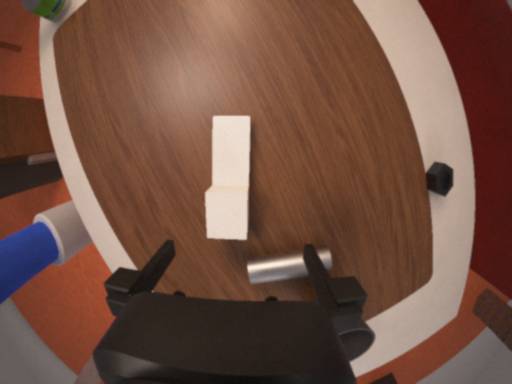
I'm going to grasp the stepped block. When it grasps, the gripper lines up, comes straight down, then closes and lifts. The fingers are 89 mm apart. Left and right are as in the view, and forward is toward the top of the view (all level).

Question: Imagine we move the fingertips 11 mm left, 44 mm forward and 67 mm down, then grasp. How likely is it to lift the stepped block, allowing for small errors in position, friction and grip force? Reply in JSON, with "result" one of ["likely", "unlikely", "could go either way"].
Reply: {"result": "could go either way"}
